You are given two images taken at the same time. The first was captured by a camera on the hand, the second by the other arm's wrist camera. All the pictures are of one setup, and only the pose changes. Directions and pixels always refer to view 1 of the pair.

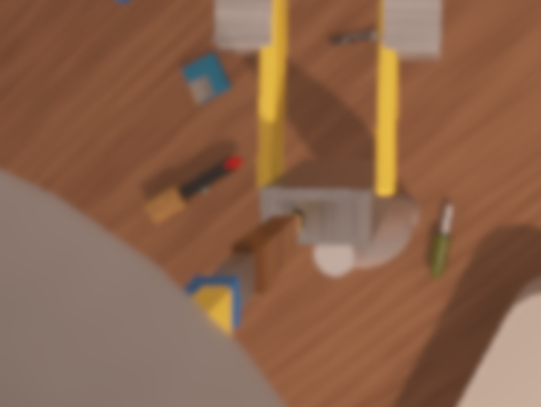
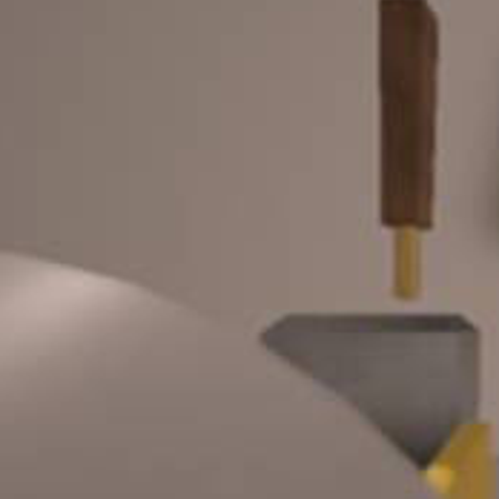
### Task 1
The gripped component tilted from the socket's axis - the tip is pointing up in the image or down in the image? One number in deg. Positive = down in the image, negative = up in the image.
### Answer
0
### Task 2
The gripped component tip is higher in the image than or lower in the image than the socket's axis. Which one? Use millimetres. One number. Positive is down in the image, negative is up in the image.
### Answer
0.0
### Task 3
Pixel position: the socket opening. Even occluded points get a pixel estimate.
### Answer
(297, 220)

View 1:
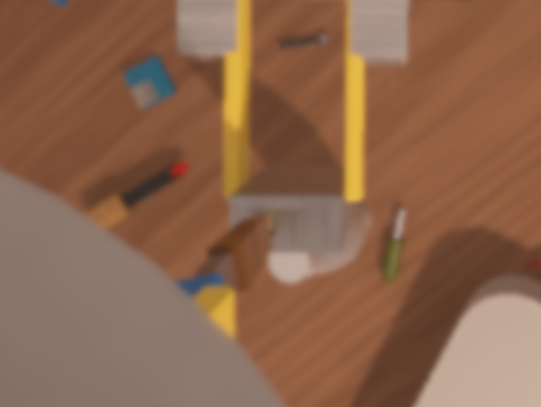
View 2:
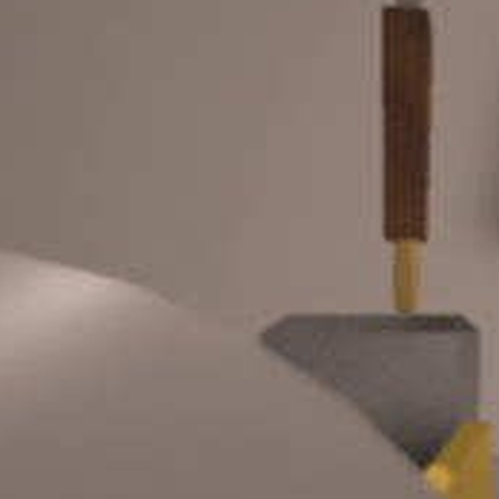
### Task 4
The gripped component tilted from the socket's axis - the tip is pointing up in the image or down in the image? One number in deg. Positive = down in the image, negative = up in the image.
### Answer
0
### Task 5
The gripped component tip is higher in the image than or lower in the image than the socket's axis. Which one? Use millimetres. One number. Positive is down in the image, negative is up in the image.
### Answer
-1.2
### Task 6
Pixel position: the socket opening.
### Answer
(266, 228)

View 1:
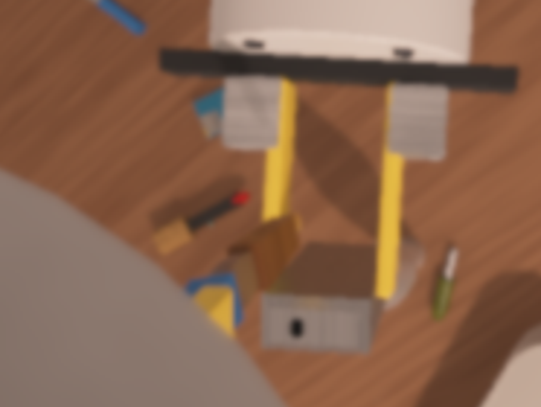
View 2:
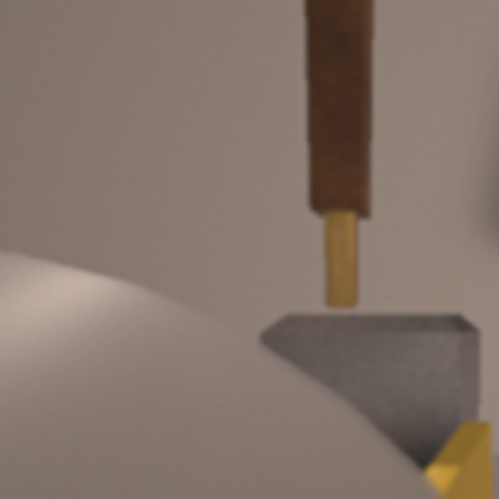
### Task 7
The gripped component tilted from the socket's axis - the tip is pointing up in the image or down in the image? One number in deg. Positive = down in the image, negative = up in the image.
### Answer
0
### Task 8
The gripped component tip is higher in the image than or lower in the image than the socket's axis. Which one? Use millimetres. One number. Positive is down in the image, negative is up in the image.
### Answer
-24.8
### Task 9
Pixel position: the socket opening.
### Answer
(296, 328)
